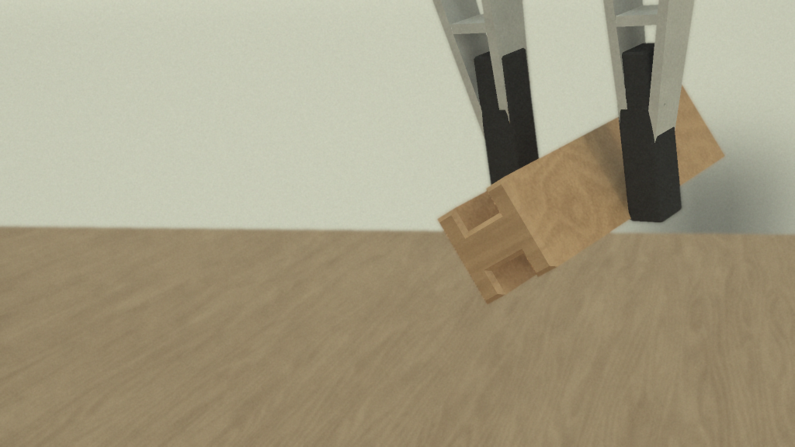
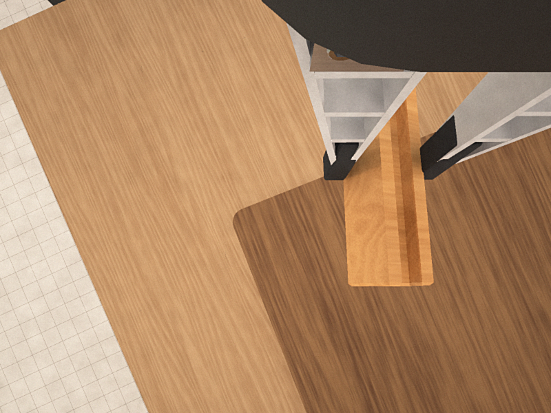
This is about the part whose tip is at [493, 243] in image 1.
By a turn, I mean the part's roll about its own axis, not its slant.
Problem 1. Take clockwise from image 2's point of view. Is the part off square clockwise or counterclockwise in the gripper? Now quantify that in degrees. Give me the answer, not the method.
clockwise, 28.1°
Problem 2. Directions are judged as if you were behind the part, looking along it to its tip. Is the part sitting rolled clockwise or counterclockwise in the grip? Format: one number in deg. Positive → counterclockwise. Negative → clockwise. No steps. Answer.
-28.1
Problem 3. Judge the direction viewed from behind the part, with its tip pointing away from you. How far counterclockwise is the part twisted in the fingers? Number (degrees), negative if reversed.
-28.1
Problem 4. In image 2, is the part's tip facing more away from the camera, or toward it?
away
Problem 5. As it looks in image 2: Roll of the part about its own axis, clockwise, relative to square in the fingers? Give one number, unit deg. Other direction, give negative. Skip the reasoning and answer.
28.1
